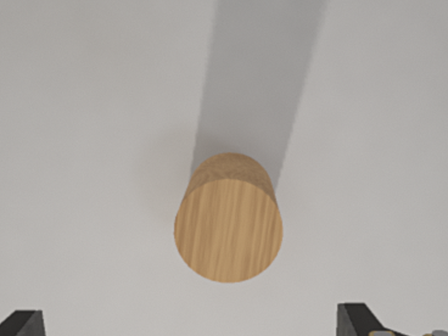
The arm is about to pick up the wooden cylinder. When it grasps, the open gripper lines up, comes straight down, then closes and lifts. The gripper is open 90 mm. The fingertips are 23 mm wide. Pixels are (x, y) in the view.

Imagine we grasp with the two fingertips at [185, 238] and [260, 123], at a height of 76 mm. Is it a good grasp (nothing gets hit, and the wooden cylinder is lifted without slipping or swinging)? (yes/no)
no
